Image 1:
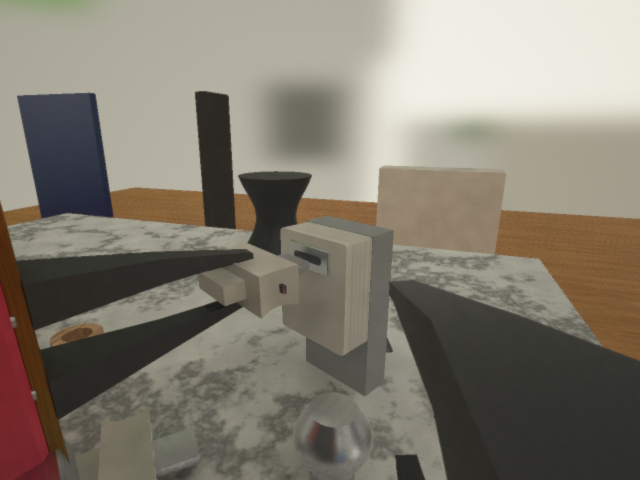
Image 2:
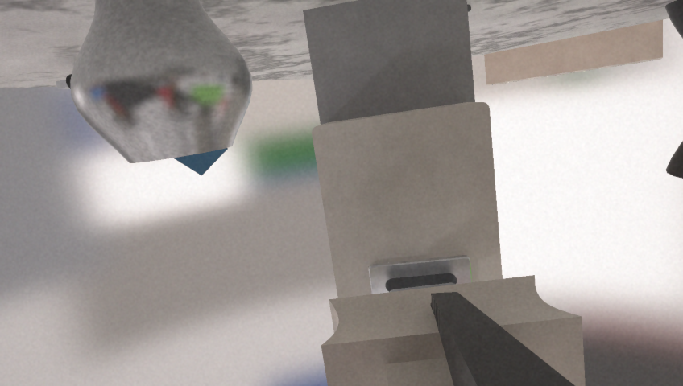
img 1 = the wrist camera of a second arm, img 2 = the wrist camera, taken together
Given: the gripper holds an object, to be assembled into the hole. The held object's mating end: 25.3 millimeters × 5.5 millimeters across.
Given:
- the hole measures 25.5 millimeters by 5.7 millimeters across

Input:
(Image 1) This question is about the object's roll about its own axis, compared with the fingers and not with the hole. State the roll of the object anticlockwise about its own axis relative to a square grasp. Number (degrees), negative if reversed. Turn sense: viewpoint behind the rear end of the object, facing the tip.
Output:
4
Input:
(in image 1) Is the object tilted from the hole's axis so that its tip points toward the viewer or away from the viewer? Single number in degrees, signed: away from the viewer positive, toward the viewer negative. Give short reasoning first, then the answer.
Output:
If it were straight, the object would be seen about 50° from end-on
It's seen about 55° from end-on
Its rear end leans 55 - 50 = 5° away from the viewer, so its tip points toward the viewer
So: -5
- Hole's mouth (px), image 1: (307, 257)
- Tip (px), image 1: (297, 260)
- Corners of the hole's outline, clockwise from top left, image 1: (294, 249), (321, 258), (320, 266), (294, 257)
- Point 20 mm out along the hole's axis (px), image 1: (283, 265)
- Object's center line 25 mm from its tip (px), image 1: (264, 271)
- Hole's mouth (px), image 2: (420, 283)
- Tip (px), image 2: (422, 293)
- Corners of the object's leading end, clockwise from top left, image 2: (387, 290), (456, 281), (458, 296), (389, 304)
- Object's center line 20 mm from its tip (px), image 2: (432, 321)
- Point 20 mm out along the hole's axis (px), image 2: (425, 309)
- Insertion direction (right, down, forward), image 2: [0.11, -0.21, 0.97]
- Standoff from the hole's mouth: 8.4 mm
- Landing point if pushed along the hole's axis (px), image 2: (420, 282)
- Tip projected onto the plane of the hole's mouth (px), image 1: (307, 257)
